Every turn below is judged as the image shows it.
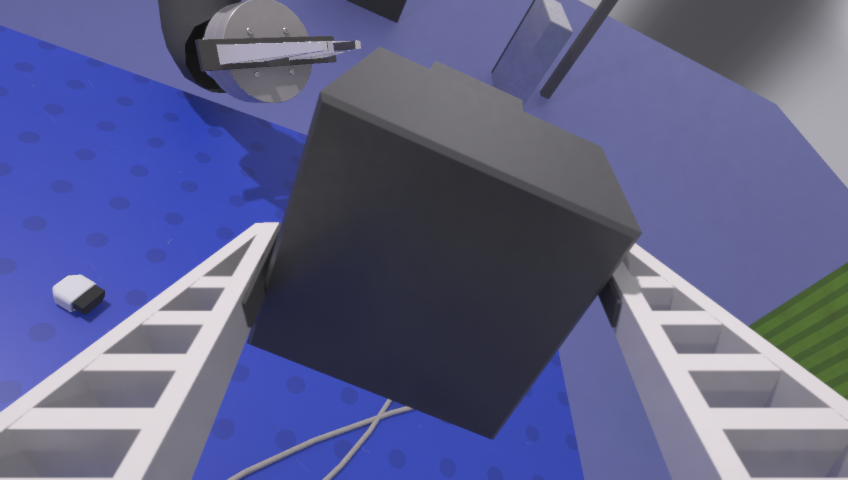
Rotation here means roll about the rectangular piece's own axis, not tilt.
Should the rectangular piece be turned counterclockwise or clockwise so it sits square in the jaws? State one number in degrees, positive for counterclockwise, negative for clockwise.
22
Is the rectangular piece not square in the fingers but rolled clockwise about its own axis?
yes
